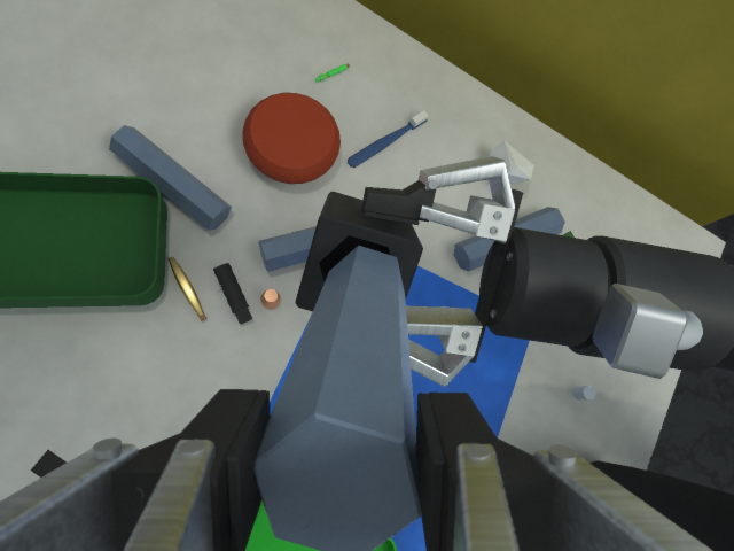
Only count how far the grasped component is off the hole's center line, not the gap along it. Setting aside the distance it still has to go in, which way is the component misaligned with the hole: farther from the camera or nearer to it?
Farther
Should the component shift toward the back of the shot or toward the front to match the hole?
Toward the front
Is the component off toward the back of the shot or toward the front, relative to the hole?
Toward the back
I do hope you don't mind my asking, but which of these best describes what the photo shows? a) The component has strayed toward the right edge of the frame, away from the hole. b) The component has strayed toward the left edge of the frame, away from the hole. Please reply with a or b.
a
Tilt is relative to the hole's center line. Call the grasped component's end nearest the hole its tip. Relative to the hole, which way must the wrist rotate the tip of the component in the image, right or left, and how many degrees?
Left, 3 degrees
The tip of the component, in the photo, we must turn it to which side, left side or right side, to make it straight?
left
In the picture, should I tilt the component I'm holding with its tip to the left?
Yes
